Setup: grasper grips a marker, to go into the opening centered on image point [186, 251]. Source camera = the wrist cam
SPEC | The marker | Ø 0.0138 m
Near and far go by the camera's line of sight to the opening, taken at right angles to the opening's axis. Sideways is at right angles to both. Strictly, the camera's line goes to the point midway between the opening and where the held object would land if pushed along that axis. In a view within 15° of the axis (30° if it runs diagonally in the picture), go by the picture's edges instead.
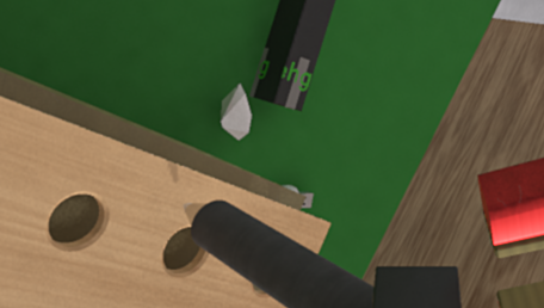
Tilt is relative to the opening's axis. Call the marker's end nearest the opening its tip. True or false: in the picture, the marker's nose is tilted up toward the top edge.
True

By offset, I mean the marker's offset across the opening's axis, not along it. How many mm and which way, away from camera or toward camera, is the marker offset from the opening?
12.2 mm toward the camera.

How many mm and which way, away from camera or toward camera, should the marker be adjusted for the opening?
12.2 mm away from the camera.

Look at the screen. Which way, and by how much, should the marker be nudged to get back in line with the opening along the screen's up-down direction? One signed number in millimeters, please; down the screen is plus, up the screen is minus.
+10.7 mm

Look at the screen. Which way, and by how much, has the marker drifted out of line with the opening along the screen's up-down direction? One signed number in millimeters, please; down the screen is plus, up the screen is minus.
-10.7 mm

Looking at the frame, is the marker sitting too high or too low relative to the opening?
Too high
